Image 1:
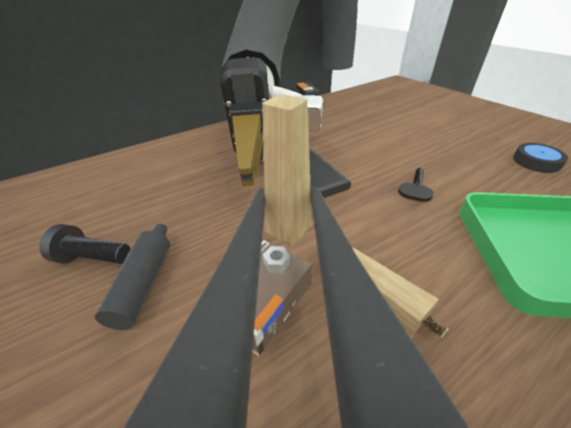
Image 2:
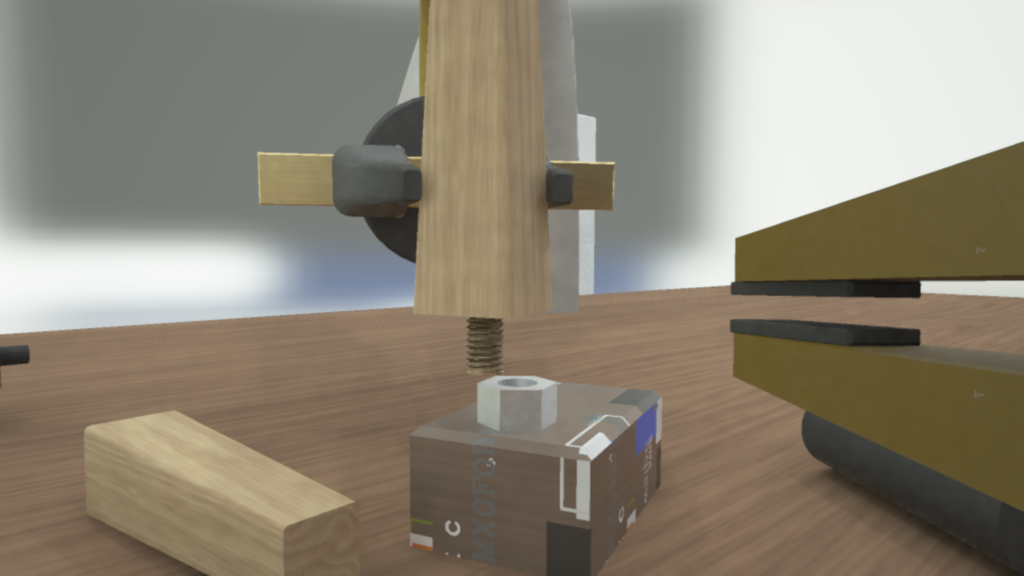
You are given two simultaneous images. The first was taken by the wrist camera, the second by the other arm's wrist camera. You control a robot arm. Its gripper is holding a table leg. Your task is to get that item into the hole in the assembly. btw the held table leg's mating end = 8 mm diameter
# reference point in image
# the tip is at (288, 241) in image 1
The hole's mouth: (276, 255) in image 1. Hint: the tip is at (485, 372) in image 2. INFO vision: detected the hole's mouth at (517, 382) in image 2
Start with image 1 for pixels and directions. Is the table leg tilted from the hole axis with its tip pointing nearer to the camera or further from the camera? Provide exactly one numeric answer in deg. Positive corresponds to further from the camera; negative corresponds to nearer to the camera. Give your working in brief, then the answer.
Tip at (288, 241)
50 mm back along its center line: (287, 178)
If it were straight, that would be at (287, 178)
The difference has a component of 0.1 px nearer to the camera
At about 1.03 px/mm, that's 0.1 / 1.03 = 0.1 mm
Its tail end leans asin(0.1 / 50) = 0° that way
=> 0
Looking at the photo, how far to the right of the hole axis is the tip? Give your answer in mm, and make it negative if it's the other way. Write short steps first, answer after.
Tip at (288, 241), hole at (276, 255)
Gap along the axis ≈ 4.0 mm
Pushed straight in, it lands at (288, 245)
Its miss has a component of 12.9 px to the right
Scale that way ≈ 1.51 px/mm
Offset = 12.9 / 1.51 = 8.5 mm
=> 8.5
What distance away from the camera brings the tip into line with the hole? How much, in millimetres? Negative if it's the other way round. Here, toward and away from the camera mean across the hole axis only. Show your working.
Image 1: tip at (288, 241), hole at (276, 255)
Image 2: tip at (485, 372), hole at (517, 382)
Let g be the gap along the axis, d the offset away from image 1's camera, and s the offset to the right in image 1
s ≈ 8.5 mm
In image 1 it looks 8.4 mm out along the axis: 0.65 g + 0.76 d - 0.03 s = 8.4
In image 2 it looks 2.0 mm out along the axis: 0.98 g - 0.2 d - 0.04 s = 2.0
Solving: g = 4.0 mm, d = 8.0 mm
=> -8.0
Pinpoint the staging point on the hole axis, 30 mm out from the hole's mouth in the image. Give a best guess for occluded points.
(274, 221)
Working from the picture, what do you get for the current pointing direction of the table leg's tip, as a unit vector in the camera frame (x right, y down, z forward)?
[0.03, 0.75, 0.66]
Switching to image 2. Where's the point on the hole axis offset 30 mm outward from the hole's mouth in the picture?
(518, 245)
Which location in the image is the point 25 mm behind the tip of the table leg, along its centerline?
(485, 250)
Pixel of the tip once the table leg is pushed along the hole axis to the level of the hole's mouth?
(485, 391)
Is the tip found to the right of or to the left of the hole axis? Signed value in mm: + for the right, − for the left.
-6.9
